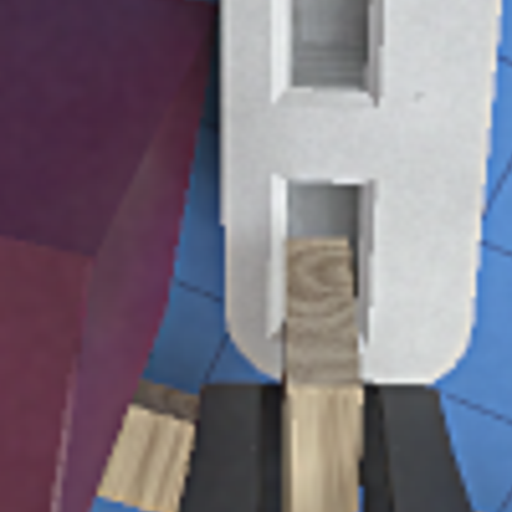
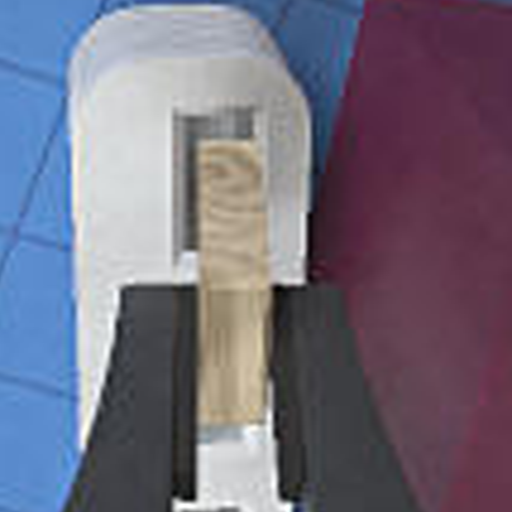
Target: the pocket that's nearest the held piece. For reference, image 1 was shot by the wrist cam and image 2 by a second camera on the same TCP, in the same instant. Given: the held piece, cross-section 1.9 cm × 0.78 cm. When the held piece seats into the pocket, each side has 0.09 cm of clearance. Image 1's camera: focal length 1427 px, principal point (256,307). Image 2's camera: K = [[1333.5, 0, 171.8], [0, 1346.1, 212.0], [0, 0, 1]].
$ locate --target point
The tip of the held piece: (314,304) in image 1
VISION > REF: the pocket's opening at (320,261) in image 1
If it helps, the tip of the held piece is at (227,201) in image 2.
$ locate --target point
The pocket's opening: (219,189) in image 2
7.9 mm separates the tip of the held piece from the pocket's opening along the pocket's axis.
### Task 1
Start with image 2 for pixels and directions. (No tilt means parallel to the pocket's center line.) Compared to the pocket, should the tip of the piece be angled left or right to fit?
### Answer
Left.
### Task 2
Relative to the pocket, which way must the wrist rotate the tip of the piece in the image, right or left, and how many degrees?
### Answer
Left, 7 degrees
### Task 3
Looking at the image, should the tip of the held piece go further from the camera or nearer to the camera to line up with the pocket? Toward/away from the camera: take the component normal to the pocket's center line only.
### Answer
further
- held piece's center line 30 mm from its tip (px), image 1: (320,433)
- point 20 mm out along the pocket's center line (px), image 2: (240,256)
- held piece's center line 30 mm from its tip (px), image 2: (232,323)
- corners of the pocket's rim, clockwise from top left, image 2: (186,121), (255,118), (251,255), (184,257)
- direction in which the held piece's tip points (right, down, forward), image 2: [0.02, -0.47, 0.88]
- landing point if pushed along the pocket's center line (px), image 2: (219,177)
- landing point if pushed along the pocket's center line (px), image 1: (320,274)
